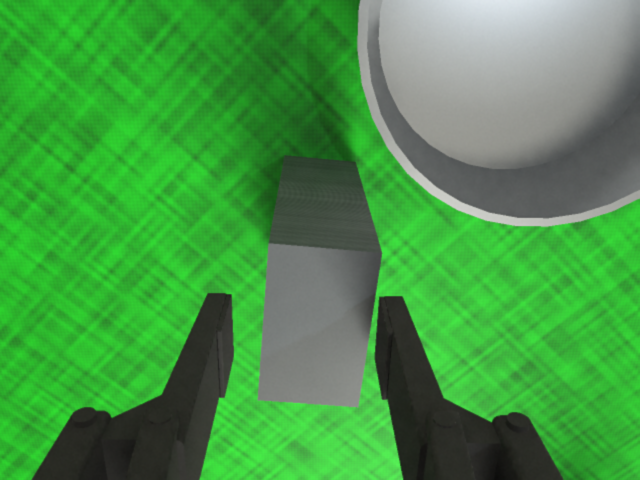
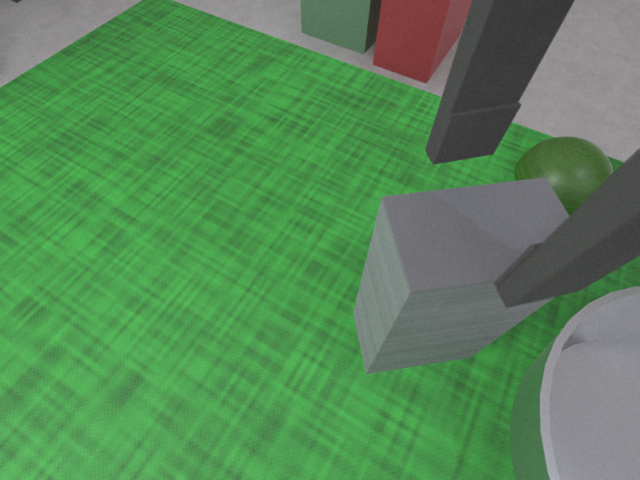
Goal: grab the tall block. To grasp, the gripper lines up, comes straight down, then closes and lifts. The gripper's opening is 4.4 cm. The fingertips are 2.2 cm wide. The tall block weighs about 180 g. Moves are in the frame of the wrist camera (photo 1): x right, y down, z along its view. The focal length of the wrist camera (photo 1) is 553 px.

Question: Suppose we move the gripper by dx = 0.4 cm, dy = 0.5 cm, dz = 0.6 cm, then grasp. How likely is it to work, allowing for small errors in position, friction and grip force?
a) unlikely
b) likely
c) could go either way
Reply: c

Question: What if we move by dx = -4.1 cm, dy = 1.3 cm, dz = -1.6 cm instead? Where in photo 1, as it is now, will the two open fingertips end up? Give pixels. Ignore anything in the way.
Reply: (77, 382) and (237, 384)

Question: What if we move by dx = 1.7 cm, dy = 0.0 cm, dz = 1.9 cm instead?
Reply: (291, 316) and (420, 318)
